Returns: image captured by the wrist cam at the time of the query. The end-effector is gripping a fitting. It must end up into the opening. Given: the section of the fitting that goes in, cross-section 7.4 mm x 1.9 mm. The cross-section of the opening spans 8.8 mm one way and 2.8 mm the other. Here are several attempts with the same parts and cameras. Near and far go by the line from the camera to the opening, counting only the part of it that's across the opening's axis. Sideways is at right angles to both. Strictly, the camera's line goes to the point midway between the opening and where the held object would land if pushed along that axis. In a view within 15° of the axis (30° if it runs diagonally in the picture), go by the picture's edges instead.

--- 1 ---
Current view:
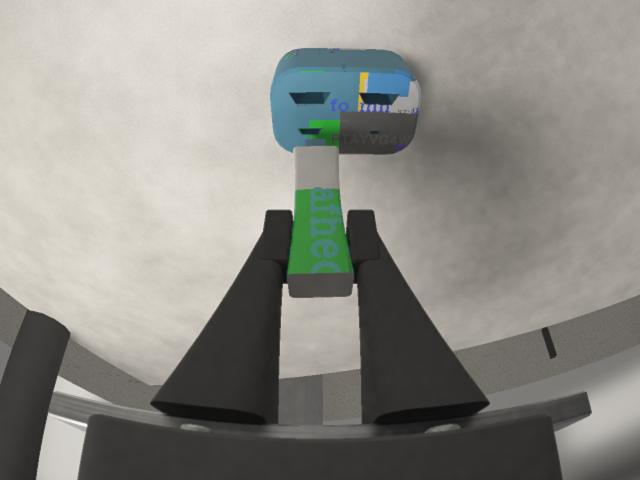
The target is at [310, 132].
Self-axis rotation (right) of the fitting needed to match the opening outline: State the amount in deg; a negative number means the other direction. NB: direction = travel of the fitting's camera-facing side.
0

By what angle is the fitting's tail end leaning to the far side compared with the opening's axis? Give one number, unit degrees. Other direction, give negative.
-1

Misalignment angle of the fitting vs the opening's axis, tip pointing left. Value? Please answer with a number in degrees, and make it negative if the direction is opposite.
1

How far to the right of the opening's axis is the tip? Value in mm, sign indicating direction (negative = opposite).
1.9
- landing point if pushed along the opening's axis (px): [315, 135]
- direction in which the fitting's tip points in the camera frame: [-0.03, -0.74, 0.68]

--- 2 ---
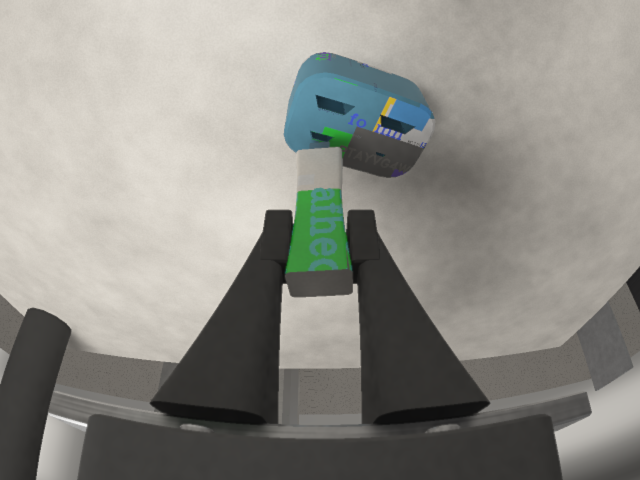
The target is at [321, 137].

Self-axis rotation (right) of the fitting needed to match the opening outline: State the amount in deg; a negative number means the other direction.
23

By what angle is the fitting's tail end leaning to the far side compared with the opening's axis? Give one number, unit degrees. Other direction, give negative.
-3

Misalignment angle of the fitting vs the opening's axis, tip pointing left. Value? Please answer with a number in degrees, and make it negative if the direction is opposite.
0

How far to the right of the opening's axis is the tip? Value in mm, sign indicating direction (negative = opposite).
-0.5
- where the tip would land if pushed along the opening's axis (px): [319, 140]
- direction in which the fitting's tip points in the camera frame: [0.00, -0.71, 0.70]

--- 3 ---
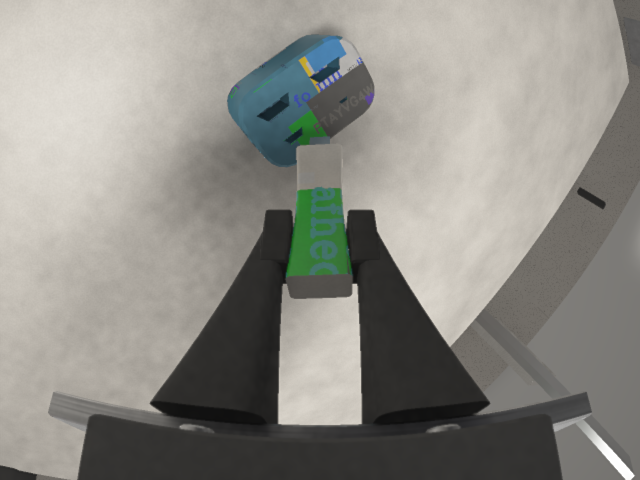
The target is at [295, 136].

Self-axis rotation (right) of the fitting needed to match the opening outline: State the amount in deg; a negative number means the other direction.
-25

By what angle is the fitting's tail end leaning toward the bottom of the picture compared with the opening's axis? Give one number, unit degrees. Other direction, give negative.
14

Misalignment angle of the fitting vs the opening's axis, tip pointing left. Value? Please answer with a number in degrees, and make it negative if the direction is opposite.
-24

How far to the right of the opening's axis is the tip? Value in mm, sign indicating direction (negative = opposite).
5.8
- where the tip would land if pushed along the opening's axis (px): [308, 131]
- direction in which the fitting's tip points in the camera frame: [0.00, -0.75, 0.66]

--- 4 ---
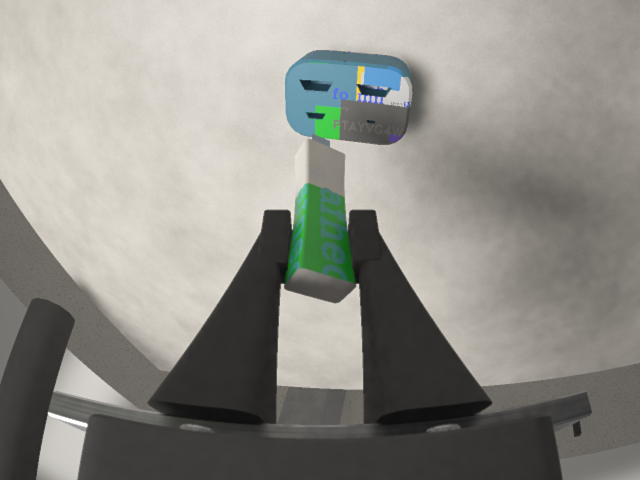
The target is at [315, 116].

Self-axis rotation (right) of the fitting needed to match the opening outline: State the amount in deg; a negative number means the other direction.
-27

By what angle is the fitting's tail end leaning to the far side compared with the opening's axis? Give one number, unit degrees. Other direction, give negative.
1

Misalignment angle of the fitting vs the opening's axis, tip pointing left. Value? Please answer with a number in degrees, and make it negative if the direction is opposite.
14

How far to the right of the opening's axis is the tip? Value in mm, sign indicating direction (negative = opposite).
6.1
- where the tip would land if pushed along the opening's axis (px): [333, 113]
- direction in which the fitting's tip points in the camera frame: [0.00, -0.75, 0.66]

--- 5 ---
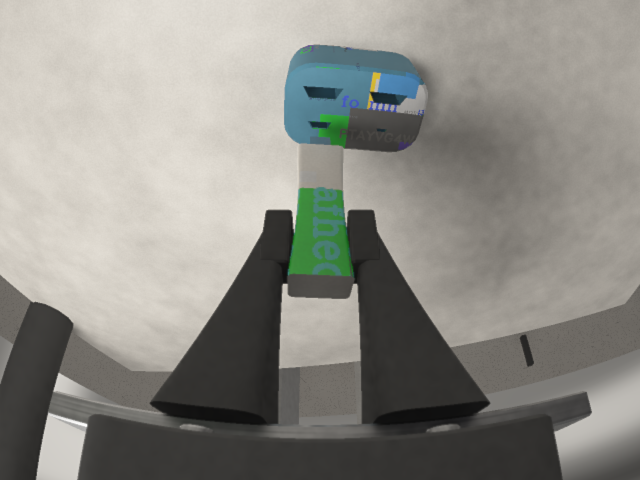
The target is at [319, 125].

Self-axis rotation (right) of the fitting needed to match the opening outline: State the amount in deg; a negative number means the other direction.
0

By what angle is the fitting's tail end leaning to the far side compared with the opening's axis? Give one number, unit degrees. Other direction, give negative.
0

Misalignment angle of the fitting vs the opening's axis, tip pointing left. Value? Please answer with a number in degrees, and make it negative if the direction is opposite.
0

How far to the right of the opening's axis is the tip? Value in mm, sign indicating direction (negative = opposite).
0.0
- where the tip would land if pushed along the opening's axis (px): [319, 125]
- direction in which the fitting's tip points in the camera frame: [0.00, -0.75, 0.66]
